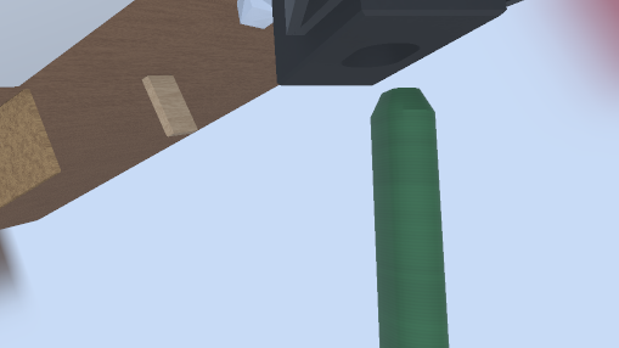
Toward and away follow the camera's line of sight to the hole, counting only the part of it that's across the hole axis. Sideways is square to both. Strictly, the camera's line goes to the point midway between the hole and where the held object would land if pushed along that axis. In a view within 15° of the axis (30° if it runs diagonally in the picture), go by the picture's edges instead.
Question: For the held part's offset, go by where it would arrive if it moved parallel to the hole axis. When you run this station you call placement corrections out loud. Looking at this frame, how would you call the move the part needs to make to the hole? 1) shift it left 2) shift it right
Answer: 1
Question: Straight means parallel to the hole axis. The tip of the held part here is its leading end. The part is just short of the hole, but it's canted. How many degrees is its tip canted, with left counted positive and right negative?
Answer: -3°
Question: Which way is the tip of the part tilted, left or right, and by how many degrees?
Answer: Right, 3 degrees
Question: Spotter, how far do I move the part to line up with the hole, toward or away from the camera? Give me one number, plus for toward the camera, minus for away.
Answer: -5.9 mm
